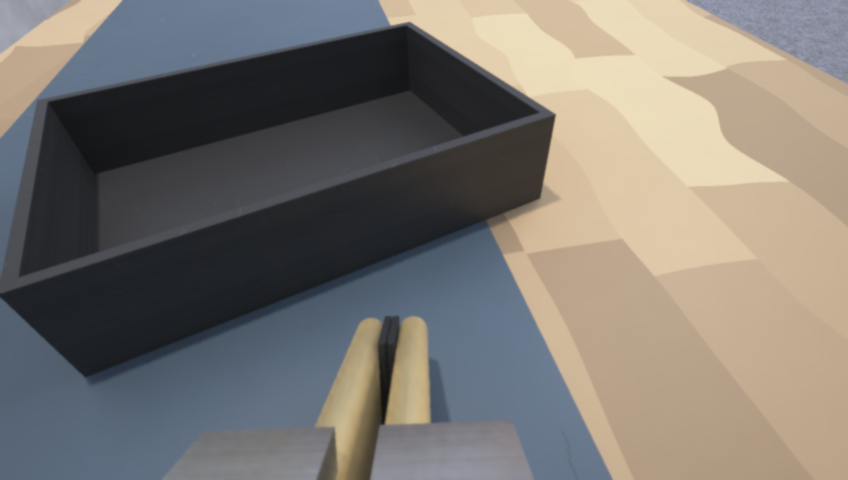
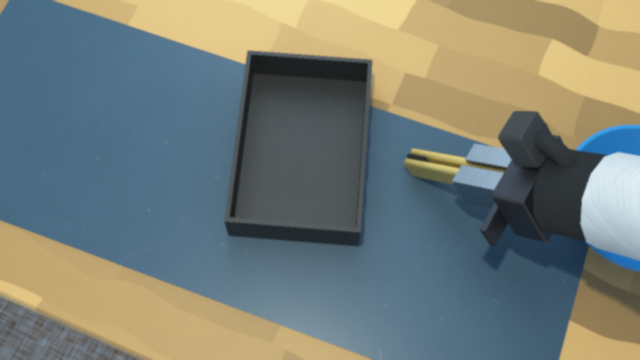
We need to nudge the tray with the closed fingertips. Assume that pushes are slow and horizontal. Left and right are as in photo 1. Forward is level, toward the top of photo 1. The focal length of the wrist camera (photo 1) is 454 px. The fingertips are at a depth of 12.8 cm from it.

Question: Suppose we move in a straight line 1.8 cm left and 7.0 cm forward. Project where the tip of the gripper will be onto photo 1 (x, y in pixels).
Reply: (355, 200)

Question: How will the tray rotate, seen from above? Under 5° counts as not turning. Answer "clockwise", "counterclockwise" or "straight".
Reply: counterclockwise

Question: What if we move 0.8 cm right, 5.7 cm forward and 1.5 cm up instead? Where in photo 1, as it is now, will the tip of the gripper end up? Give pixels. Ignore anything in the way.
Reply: (420, 189)

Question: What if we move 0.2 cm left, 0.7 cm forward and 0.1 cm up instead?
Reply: (389, 330)
